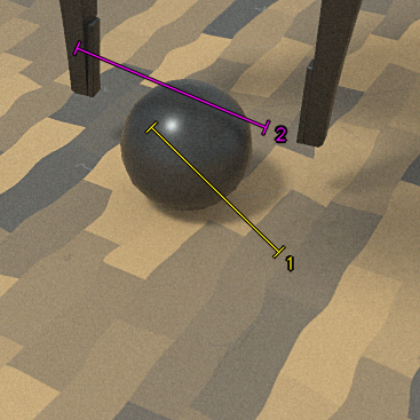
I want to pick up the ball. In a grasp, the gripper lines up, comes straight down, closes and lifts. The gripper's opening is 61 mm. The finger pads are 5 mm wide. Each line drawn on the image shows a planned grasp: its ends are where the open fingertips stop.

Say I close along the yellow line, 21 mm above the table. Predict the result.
A finger hits the ball on the way in.
